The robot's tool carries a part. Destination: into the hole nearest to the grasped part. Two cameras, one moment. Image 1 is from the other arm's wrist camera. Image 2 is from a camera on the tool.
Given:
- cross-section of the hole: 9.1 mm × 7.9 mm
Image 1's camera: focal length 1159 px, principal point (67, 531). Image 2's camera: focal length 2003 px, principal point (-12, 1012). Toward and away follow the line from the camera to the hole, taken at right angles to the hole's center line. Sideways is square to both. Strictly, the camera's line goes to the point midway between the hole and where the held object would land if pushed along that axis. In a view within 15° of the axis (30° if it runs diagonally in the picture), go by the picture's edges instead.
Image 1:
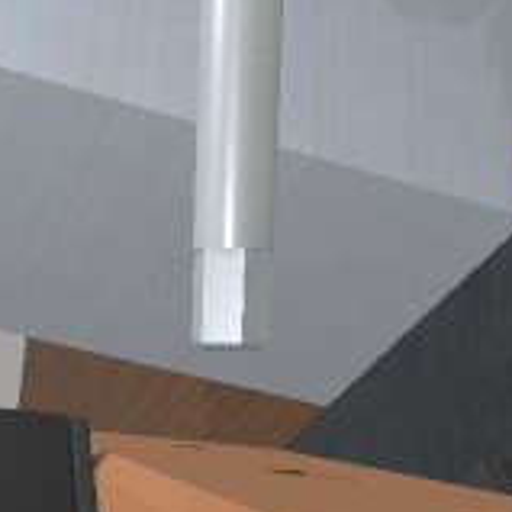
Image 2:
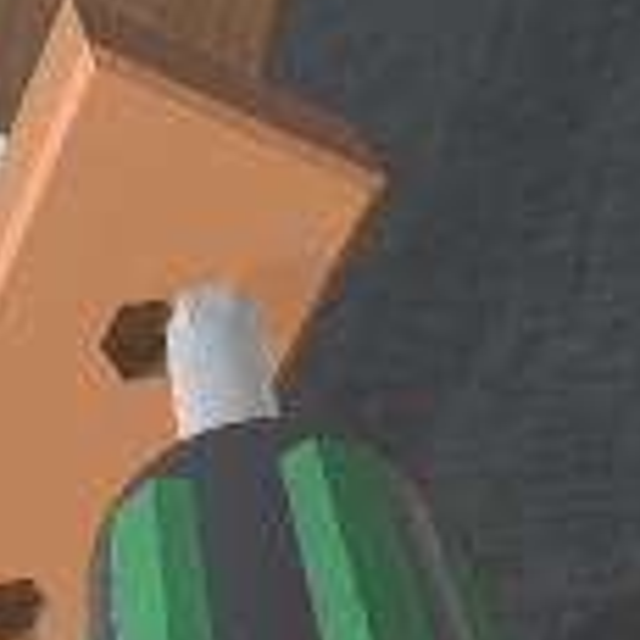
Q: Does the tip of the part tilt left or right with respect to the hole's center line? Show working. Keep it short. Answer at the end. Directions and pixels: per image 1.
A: Tip at (229, 348)
30 mm back along its center line: (240, 53)
If it were straight, that would be at (264, 55)
The difference has a component of 24.1 px left
At about 9.78 px/mm, that's 24.1 / 9.78 = 2.5 mm
Its back end leans asin(2.5 / 30) = 5° that way, so its tip points right
=> Right

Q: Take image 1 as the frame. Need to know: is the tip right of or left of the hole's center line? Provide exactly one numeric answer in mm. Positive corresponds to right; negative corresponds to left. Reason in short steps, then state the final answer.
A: Tip at (229, 348), hole at (214, 449)
Gap along the axis ≈ 10.6 mm
Pushed straight in, it lands at (217, 447)
Its miss has a component of 2.9 px right
Scale that way ≈ 9.67 px/mm
Offset = 2.9 / 9.67 = 0.3 mm
=> 0.3

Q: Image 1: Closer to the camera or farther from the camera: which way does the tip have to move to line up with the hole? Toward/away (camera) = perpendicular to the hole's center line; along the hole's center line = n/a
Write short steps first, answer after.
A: Image 1: tip at (229, 348), hole at (214, 449)
Image 2: tip at (209, 324), hole at (145, 341)
Let g be the gap along the axis, d the offset away from image 1's camera, and s the offset to the right in image 1
s ≈ 0.3 mm
In image 1 it looks 10.8 mm out along the axis: 1.0 g + 0.03 d = 10.8
In image 2 it looks 6.1 mm across the axis (right is positive): 0.84 d + 0.54 s = 6.1
Solving: g = 10.6 mm, d = 7.1 mm
=> Closer

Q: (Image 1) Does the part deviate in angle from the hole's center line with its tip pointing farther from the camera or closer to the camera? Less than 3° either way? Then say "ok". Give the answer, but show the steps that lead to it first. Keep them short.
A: If it were straight, the part would be seen about 93° from end-on
It's seen about 92° from end-on
Its back end leans 93 - 92 = 1° closer to the camera, so its tip points farther from the camera
=> ok

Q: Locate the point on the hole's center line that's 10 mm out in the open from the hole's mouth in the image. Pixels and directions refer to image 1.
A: (226, 350)

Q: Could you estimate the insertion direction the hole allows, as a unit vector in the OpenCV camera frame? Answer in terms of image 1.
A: [-0.10, 0.99, 0.12]

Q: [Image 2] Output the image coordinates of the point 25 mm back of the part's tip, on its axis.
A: (228, 421)

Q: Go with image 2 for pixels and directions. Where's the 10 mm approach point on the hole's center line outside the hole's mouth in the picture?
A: (156, 379)

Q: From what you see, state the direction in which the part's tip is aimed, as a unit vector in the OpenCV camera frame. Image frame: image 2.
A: [0.03, -0.60, 0.80]

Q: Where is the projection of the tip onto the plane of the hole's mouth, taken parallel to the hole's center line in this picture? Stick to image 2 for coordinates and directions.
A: (195, 285)

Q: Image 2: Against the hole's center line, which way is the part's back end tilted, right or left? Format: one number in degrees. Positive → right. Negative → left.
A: -3

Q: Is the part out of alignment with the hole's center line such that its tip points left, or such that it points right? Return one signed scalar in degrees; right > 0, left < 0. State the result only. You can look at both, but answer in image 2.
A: 3
